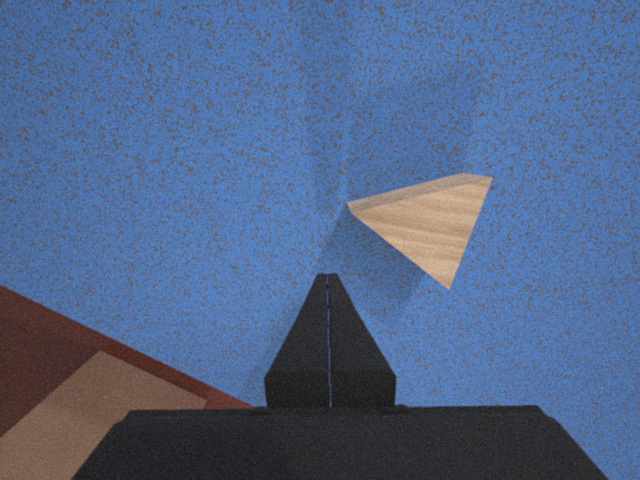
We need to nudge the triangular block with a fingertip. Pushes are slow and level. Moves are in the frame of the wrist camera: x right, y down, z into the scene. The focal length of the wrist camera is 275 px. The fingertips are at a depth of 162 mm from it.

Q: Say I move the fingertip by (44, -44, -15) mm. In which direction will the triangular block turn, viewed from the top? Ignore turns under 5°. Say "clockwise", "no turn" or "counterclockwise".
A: clockwise
